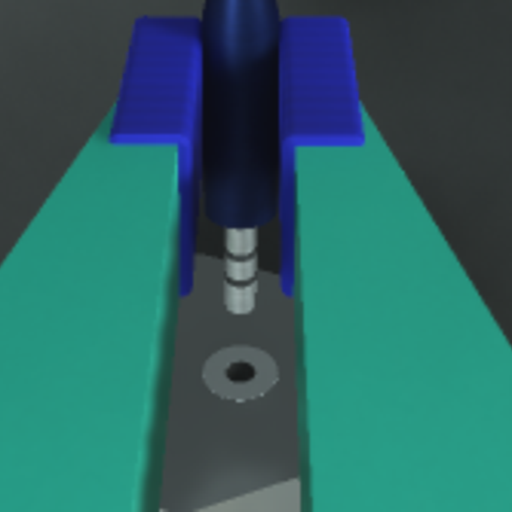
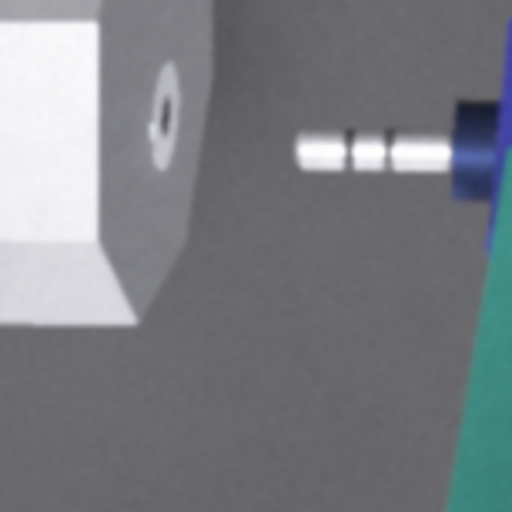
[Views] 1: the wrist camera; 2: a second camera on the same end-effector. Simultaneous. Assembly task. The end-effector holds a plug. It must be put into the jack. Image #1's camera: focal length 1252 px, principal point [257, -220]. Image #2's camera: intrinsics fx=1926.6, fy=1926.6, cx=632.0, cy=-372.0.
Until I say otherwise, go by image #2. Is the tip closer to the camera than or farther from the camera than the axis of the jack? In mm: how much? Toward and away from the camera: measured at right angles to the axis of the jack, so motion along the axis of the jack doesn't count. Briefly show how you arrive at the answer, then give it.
Image #2: tip at [298, 148], jack at [165, 115]
Image #1: tip at [240, 307], jack at [240, 372]
Let g be the gap along the axis, d the offset away from image #2's camera, and s the offset downward in image #2
s ≈ 2.7 mm
In image #2 it looks 11.7 mm out along the axis: 0.98 g + 0.22 d = 11.7
In image #1 it looks 0.0 mm across the axis (right is positive): 0.68 d + 0.74 s = 0.0
Solving: g = 12.6 mm, d = -2.9 mm
Final answer: Closer, 2.9 mm

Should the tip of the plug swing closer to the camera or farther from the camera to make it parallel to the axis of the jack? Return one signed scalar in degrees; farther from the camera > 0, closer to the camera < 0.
0

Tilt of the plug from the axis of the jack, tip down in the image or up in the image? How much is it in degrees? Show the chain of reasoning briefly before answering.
Tip at [298, 148]
10 mm back along its center line: [410, 149]
If it were straight, that would be at [410, 149]
The difference has a component of 0.0 px up in the image
At about 11.62 px/mm, that's 0.0 / 11.62 = 0.0 mm
Its tail end leans asin(0.0 / 10) = 0° that way
Final answer: 0°

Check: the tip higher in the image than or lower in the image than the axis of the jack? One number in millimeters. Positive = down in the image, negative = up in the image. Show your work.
Tip at [298, 148], jack at [165, 115]
Gap along the axis ≈ 12.7 mm
Pushed straight in, it lands at [156, 146]
Its miss has a component of 30.8 px down in the image
Scale that way ≈ 11.51 px/mm
Offset = 30.8 / 11.51 = 2.7 mm
Final answer: 2.7
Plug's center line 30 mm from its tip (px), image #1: [240, 84]
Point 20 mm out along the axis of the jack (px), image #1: [240, 235]
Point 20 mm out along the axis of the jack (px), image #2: [385, 118]
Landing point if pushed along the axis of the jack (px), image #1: [240, 395]
